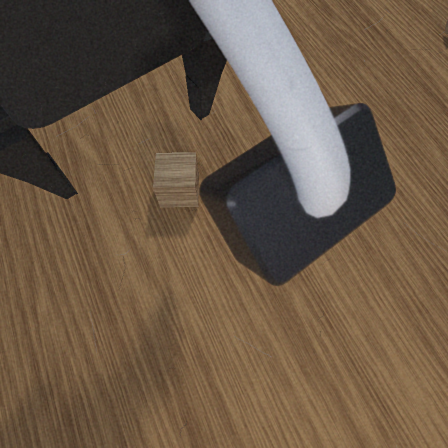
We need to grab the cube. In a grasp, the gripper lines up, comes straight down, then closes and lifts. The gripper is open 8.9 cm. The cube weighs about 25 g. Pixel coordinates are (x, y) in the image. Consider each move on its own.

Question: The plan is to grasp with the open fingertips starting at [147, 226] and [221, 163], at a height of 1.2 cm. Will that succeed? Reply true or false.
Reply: false

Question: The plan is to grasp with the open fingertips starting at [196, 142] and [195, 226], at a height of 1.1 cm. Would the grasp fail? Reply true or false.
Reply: false

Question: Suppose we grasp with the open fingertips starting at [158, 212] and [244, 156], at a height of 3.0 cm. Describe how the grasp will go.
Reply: A finger catches its edge, and pushes it aside.

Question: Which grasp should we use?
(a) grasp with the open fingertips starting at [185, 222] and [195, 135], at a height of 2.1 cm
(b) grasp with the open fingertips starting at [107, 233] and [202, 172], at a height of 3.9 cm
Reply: (a)

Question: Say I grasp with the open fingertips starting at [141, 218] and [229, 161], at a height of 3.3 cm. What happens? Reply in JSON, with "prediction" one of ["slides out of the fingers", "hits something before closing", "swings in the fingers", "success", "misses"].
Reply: {"prediction": "slides out of the fingers"}

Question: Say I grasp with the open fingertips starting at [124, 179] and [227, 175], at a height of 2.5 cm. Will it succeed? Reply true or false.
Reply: true

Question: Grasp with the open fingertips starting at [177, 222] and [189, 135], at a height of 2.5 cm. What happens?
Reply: It's held firmly, and lifts cleanly.

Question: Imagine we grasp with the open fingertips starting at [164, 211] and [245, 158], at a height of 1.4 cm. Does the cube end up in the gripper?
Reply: No

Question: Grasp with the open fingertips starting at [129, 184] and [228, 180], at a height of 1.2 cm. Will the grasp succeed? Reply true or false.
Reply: true

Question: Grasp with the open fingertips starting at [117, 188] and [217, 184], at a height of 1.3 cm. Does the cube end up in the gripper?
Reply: Yes.
